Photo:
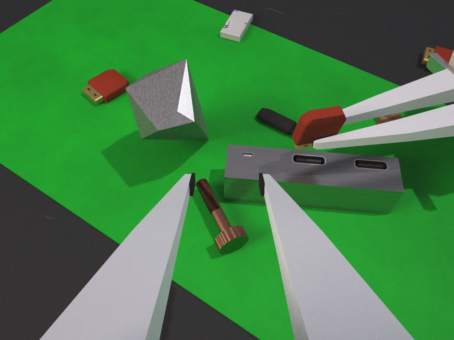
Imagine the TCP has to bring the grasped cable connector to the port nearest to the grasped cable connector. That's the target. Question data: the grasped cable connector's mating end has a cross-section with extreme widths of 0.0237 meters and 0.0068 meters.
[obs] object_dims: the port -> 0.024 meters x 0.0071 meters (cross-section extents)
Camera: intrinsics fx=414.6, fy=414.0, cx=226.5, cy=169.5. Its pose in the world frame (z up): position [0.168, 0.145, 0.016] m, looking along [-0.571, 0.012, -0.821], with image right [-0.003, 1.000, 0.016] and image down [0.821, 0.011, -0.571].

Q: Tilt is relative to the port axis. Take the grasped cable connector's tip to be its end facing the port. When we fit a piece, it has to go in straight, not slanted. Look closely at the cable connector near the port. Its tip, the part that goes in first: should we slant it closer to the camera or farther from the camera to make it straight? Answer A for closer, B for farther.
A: A

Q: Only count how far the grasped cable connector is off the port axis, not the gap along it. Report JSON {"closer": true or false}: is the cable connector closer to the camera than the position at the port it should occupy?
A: {"closer": true}

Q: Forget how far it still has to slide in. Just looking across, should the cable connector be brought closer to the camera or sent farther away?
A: farther away

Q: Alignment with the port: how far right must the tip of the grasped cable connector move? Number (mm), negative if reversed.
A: 3

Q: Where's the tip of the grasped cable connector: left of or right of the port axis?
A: left

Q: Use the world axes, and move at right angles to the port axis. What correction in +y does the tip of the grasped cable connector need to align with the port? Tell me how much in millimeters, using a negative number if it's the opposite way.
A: 4

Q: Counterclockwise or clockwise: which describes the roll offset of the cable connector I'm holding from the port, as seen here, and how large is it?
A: Counterclockwise, 20.2°.

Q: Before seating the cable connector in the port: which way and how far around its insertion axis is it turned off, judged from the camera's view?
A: counterclockwise 20.2°

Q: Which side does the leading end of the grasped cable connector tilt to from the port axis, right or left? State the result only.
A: left

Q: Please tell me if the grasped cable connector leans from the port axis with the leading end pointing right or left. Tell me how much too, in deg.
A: left, 7.0 deg

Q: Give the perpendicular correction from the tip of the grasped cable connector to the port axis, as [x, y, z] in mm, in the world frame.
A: [-2.4, 3.8, 0.0]

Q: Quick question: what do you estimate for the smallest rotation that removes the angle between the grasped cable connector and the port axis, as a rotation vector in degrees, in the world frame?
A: [5, -7, 0]

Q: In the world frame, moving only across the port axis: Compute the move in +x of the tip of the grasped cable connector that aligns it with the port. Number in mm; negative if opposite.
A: -2
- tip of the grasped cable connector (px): (309, 143)
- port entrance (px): (309, 159)
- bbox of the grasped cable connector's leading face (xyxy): [293, 136, 326, 150]
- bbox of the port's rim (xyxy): [293, 154, 324, 164]
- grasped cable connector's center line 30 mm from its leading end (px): (322, 119)
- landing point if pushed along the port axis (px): (304, 162)
